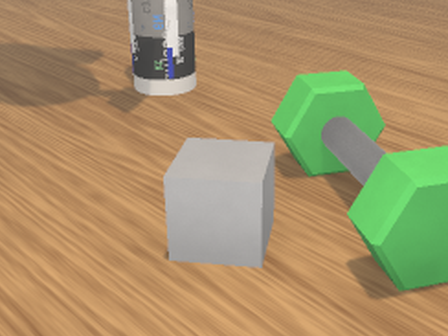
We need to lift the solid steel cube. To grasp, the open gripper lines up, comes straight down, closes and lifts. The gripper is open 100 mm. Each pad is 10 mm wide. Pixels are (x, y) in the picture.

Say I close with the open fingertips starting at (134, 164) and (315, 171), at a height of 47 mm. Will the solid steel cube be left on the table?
No.
